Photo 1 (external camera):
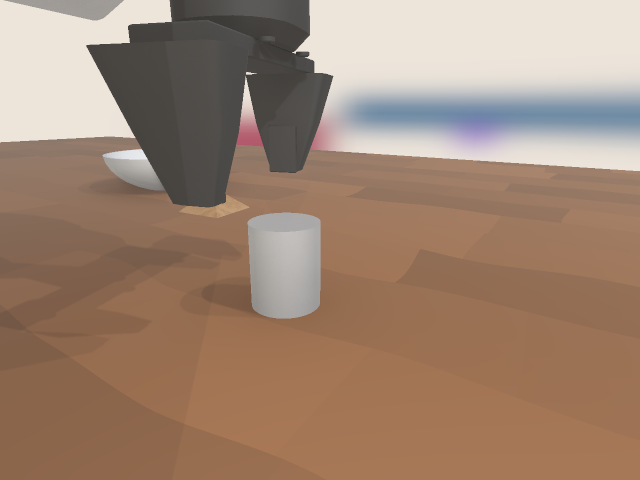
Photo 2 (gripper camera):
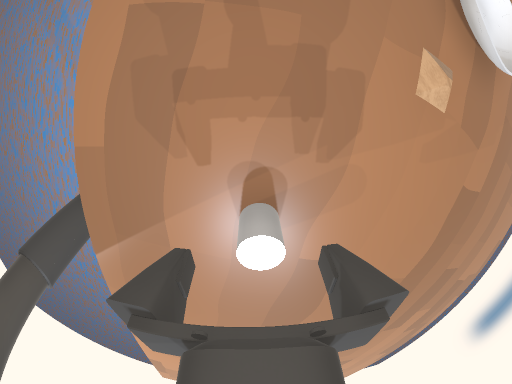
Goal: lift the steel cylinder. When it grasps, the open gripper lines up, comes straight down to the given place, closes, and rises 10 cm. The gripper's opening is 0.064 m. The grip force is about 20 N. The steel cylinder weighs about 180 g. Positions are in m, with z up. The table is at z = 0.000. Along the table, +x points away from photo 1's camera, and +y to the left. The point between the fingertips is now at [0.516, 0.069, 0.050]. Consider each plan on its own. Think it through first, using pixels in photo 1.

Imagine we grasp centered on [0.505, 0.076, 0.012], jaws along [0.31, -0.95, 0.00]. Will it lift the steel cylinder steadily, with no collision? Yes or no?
Open fingertips: [147, 296] and [313, 276]
Their height above the table: 0.012 m
Way in: a finger hits the steel cylinder at [318, 225].
Answer: No

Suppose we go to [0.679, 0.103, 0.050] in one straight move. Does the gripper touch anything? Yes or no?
Path of the gripper's tip: [252, 184] to [241, 146]
Height above the table: 0.050 m to 0.050 m
Nothing is in the way.
Answer: No
